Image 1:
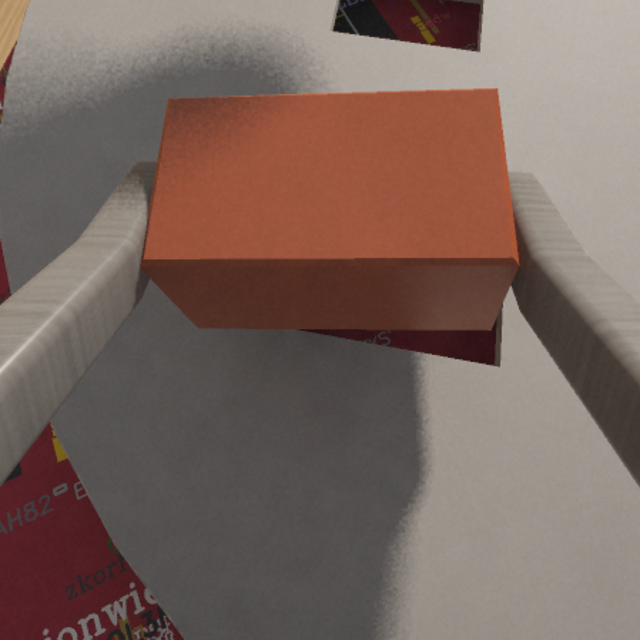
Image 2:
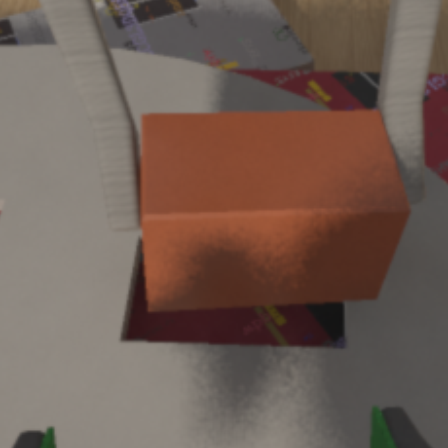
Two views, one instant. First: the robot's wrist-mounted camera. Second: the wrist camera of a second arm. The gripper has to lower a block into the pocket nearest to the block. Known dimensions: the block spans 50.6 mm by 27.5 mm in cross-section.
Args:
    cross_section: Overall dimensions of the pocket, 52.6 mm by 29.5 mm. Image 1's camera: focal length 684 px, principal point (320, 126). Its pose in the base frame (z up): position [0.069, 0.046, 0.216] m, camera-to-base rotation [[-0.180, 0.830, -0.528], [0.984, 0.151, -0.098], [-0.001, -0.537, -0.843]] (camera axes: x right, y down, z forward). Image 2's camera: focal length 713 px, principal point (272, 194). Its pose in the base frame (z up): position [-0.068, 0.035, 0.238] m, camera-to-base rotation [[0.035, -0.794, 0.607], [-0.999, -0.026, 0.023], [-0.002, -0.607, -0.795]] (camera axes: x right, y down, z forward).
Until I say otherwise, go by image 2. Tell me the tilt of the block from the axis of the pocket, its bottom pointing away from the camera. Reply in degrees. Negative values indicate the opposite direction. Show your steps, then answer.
Bottom at (258, 255)
30 mm back along its center line: (270, 170)
If it were straight, that would be at (255, 174)
The difference has a component of 3.8 px away from the camera
At about 3.88 px/mm, that's 3.8 / 3.88 = 1.0 mm
Its upper end leans asin(1.0 / 30) = 2° that way, so its bottom points toward the camera
Answer: -2

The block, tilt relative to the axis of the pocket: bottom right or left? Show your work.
Bottom at (258, 255)
30 mm back along its center line: (270, 170)
If it were straight, that would be at (255, 174)
The difference has a component of 14.4 px right
At about 5.0 px/mm, that's 14.4 / 5.0 = 2.9 mm
Its upper end leans asin(2.9 / 30) = 6° that way, so its bottom points left
Answer: left

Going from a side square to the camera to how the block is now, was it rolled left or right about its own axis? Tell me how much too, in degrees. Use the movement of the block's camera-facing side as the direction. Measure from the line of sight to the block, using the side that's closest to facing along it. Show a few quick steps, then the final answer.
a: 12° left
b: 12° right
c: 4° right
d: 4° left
Across its bottom, its midline runs from (151, 260) to (361, 251)
Square to the camera, that would run from (154, 241) to (363, 269)
So it's rolled about 12° right
Answer: b

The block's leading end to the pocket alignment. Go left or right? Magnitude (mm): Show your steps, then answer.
Bottom at (258, 255), pocket at (237, 288)
Gap along the axis ≈ 10.9 mm
Pushed straight in, it lands at (259, 279)
Its miss has a component of 22.6 px right
Scale that way ≈ 4.11 px/mm
Offset = 22.6 / 4.11 = 5.5 mm
Answer: left, 5.5 mm

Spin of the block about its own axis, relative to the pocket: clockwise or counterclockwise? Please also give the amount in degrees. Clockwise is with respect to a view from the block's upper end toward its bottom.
counterclockwise, 8°

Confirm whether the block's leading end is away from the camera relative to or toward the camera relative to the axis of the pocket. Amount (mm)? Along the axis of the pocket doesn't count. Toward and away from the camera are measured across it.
away, 2.2 mm
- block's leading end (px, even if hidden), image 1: (343, 254)
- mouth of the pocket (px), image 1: (369, 267)
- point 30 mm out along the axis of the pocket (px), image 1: (380, 199)
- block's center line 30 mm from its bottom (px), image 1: (328, 182)
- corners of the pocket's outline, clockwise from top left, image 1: (257, 181), (506, 221), (500, 367), (222, 316)
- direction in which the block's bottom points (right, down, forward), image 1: [0.10, 0.51, 0.85]
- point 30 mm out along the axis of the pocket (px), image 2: (231, 216)
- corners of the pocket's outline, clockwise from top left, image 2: (138, 235), (344, 241), (347, 348), (119, 341)
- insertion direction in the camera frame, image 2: [0.00, 0.61, 0.79]
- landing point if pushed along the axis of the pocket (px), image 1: (341, 275)
